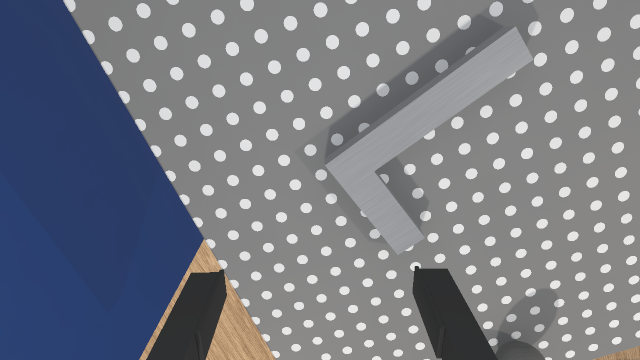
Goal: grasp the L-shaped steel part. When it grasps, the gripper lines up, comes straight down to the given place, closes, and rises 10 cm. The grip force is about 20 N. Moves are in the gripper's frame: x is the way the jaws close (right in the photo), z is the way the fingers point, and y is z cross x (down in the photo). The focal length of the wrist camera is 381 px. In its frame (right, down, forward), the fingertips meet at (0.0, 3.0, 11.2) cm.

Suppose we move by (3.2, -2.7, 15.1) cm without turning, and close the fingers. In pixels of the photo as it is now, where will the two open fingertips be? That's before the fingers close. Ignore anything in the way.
(324, 100) and (410, 99)

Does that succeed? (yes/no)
no

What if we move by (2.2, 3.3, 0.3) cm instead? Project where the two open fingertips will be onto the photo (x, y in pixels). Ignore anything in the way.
(304, 358) and (469, 355)

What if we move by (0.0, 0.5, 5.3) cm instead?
(254, 215) and (382, 213)
